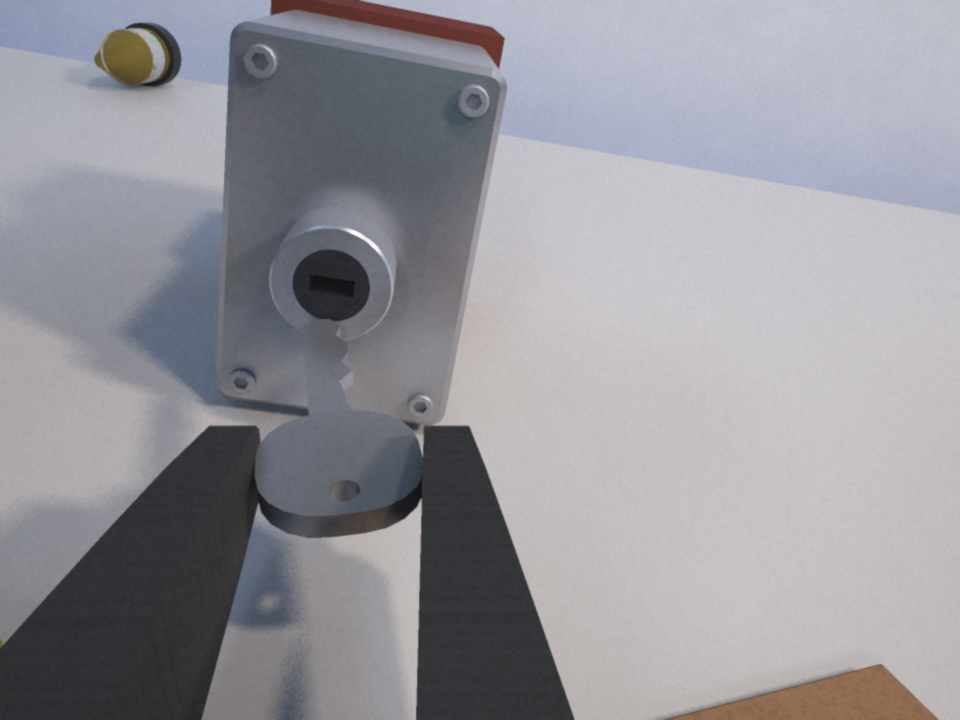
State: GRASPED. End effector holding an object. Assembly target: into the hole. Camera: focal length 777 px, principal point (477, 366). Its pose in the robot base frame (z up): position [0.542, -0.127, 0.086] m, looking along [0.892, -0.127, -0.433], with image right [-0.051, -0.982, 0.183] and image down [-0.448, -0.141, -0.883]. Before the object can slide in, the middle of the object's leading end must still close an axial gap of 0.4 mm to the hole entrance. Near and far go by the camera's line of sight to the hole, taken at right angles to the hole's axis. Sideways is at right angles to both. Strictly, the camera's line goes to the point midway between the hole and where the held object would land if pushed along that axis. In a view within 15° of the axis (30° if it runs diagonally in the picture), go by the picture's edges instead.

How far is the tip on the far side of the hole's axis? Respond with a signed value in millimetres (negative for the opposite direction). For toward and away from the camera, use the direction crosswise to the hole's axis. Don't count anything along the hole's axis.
+7.3
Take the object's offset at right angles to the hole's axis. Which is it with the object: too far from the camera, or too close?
Too far from the camera, 7.3 mm.
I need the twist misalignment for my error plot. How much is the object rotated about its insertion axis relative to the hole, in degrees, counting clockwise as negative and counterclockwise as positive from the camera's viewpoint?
9°
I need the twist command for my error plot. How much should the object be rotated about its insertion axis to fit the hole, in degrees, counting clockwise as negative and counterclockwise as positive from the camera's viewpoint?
-9°
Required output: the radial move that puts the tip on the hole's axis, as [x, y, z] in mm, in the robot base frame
[0.0, -0.6, 7.3]
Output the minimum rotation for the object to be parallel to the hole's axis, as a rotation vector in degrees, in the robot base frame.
[0, 3, -11]
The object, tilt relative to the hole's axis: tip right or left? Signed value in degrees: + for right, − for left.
-11
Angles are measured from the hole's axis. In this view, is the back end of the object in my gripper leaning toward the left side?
No
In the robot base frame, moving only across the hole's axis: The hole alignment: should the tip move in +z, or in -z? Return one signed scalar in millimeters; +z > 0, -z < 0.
+7.3
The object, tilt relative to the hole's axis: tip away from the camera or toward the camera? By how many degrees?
toward, 1°
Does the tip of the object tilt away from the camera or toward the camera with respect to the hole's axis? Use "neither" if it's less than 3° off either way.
neither
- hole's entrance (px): (331, 286)
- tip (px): (323, 325)
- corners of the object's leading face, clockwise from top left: (316, 319), (329, 318), (330, 331), (317, 332)
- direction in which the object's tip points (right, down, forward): [-0.22, -0.52, 0.83]
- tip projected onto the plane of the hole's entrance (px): (323, 324)
